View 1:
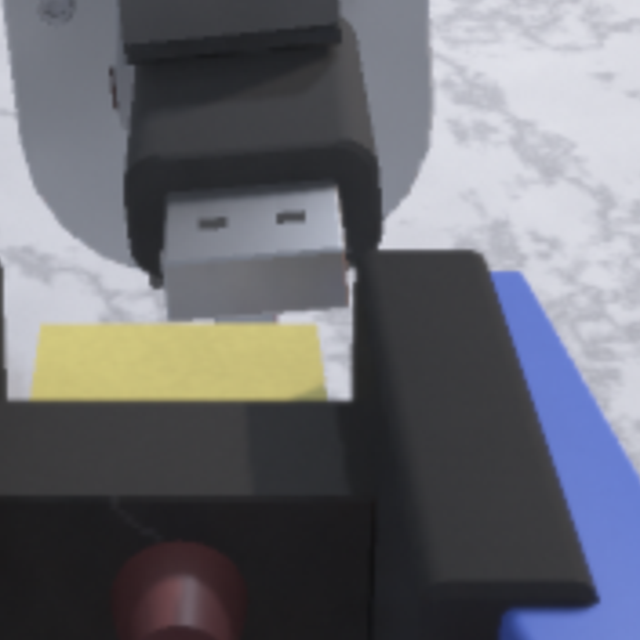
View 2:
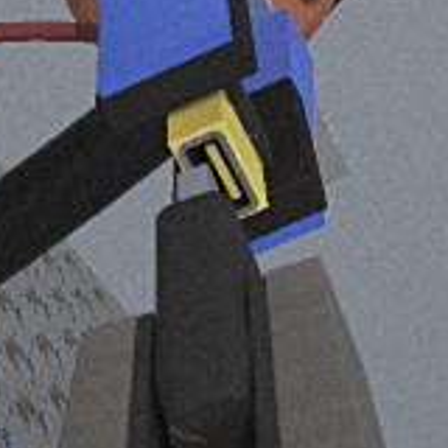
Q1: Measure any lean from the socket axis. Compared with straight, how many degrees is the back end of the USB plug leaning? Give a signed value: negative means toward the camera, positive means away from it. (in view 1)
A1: -2°

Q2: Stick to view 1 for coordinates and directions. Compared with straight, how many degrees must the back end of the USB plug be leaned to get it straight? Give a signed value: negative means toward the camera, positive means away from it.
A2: +2°

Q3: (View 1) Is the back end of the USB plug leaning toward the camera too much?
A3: Yes

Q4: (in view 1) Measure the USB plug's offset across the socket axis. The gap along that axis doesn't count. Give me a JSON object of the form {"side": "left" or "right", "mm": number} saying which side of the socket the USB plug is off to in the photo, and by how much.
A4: {"side": "right", "mm": 5.1}

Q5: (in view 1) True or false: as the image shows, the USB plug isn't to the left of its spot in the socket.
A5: True
